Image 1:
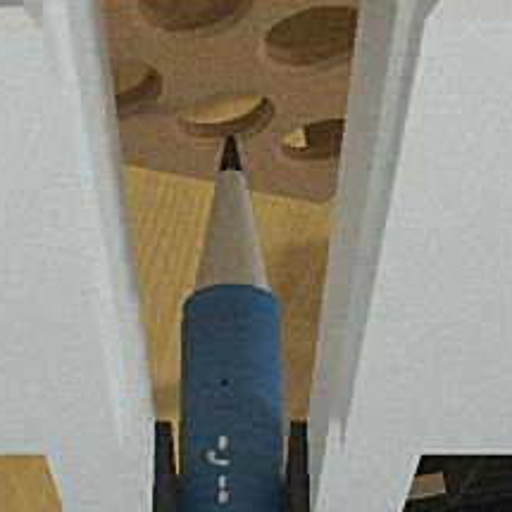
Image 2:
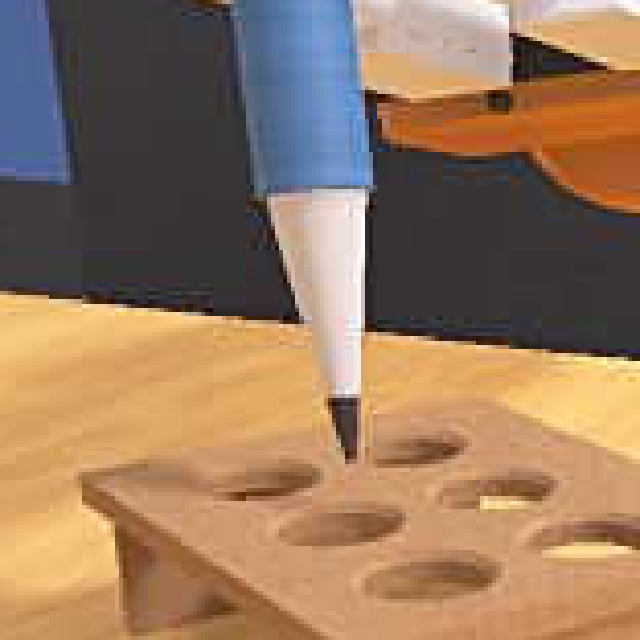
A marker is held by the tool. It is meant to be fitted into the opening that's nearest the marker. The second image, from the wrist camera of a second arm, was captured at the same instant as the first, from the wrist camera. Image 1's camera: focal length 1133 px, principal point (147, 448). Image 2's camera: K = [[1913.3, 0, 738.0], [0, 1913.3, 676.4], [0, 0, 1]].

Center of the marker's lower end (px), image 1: (230, 138)
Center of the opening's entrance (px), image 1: (223, 120)
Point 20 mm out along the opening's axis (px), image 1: (240, 215)
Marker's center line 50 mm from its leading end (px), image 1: (230, 372)
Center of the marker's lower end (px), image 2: (351, 461)
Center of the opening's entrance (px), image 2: (335, 523)
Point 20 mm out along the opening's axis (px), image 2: (323, 388)
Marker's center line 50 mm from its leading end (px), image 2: (305, 108)
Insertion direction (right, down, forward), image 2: [0.00, 0.91, 0.41]
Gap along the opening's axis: 7.4 mm
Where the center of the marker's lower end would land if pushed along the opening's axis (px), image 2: (355, 509)
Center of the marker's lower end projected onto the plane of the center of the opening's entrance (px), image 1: (224, 102)
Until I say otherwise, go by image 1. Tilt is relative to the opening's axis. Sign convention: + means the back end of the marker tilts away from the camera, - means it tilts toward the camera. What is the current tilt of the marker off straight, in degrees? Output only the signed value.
-14
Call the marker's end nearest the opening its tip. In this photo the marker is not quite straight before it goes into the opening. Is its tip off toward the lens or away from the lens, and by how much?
Away from the lens, 14°
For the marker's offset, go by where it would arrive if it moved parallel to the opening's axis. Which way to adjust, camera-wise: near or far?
Far.
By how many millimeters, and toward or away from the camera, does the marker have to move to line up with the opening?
6.1 mm away from the camera.
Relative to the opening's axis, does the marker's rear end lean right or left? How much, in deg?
Left, 8 degrees
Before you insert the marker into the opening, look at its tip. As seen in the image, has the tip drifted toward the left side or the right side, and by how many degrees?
The right side, 8 degrees
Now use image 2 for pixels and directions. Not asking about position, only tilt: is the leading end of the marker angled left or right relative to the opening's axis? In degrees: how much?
Right, 2 degrees
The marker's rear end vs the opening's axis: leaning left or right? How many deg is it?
Left, 2 degrees
